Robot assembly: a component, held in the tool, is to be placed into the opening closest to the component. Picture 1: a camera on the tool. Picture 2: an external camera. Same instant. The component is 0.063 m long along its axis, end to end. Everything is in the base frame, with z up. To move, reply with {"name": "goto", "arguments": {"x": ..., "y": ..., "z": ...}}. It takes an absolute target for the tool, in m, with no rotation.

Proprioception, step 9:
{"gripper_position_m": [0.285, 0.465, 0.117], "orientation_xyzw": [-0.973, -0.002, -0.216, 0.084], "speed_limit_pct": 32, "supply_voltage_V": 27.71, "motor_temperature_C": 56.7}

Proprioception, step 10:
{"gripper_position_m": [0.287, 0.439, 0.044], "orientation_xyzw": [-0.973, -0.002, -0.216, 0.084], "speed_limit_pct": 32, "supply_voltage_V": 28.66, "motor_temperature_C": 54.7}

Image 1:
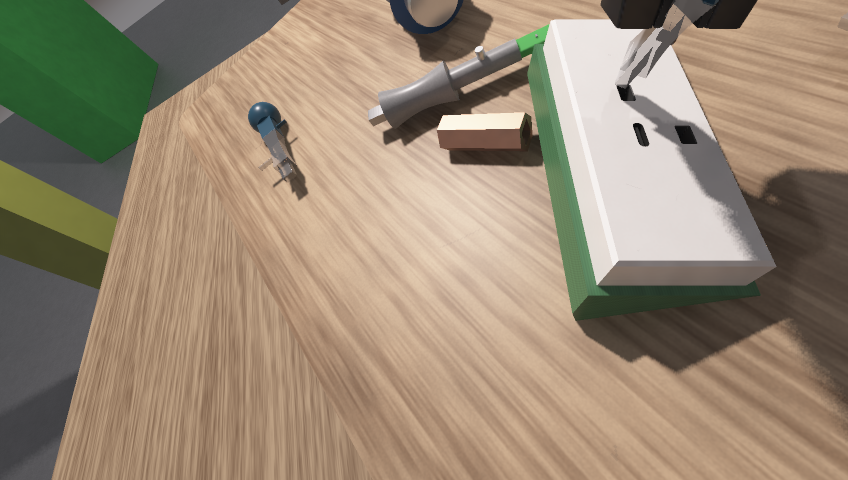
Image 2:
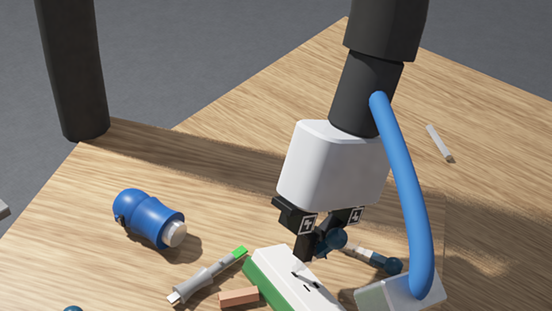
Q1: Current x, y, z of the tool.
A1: [0.287, 0.439, 0.044]
